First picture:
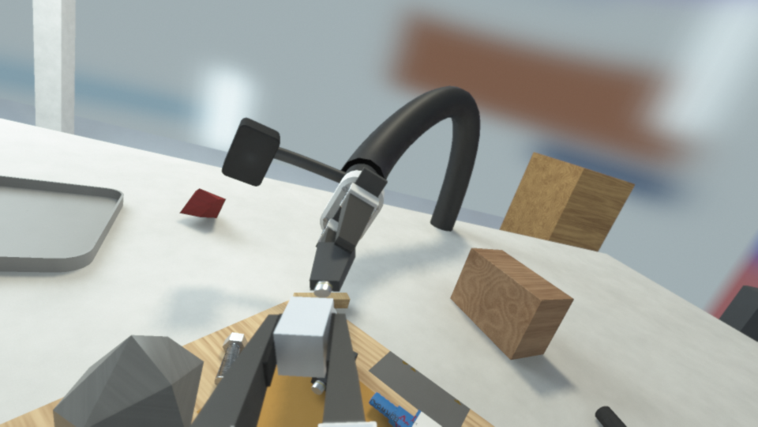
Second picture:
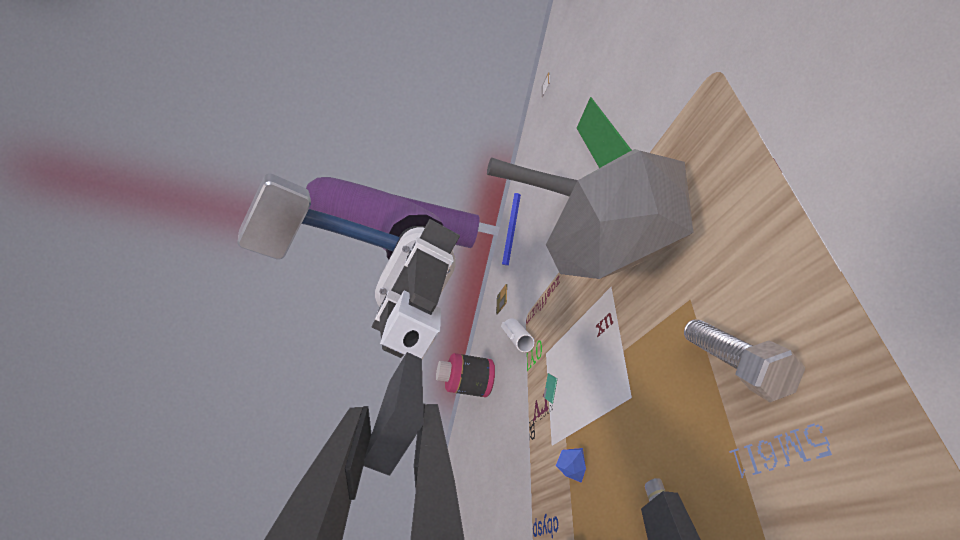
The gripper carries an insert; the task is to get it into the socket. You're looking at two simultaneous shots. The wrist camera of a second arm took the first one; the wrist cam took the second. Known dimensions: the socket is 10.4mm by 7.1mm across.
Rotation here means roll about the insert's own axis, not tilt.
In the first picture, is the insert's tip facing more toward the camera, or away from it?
toward

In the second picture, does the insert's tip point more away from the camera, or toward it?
away

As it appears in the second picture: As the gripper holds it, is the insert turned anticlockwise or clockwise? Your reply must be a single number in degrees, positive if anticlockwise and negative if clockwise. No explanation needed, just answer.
-31

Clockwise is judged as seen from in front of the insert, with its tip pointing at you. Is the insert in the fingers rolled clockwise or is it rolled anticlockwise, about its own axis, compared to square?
anticlockwise
